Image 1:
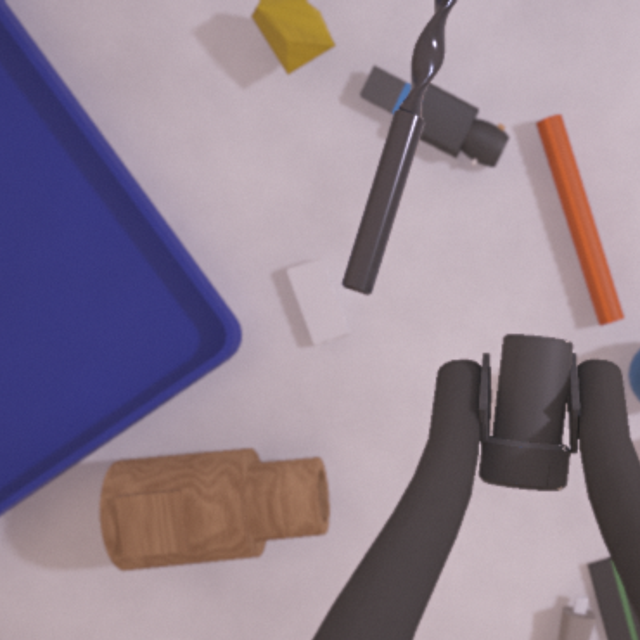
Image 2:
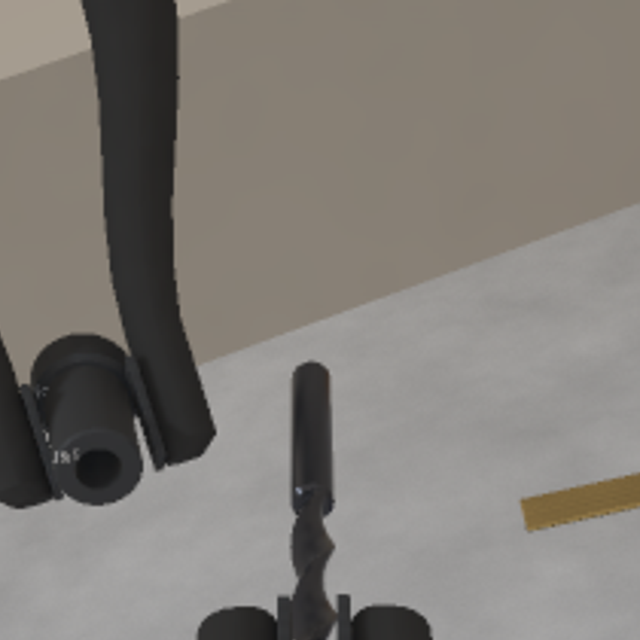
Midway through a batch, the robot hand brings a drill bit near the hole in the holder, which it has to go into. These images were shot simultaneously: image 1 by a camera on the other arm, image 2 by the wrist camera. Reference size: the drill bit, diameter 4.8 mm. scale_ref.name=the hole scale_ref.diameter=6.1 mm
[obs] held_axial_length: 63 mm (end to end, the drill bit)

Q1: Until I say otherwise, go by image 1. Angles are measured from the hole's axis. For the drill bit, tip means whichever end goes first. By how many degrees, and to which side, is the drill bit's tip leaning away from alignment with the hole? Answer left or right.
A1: 11 degrees, left

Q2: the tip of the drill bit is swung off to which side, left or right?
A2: left

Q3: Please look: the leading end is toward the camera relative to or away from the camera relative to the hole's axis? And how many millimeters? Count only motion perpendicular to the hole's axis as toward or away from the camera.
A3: Toward, 5.2 mm

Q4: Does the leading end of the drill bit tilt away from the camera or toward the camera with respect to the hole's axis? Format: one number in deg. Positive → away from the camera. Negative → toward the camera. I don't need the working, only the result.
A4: 3

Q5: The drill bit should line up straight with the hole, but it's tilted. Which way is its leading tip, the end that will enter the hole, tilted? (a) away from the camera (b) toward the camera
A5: a
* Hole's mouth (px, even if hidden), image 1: [538, 338]
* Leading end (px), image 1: [355, 291]
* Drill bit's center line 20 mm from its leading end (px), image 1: [394, 165]
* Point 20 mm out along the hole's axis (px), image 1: [551, 216]
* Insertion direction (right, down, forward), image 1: [-0.11, 0.99, -0.01]
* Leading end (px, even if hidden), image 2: [311, 377]
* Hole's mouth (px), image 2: [98, 469]
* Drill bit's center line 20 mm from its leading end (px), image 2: [312, 464]
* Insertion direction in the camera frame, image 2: [-0.21, -0.65, 0.73]
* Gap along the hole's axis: 3.3 mm
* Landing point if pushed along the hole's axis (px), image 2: [305, 364]
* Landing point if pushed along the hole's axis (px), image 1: [353, 313]

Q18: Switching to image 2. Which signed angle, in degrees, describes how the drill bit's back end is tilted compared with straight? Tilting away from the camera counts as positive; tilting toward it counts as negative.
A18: -2°

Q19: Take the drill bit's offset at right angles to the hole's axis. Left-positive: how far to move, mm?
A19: 28.9 mm

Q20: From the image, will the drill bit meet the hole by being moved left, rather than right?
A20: Yes

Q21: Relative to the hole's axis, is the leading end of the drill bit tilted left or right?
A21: Right
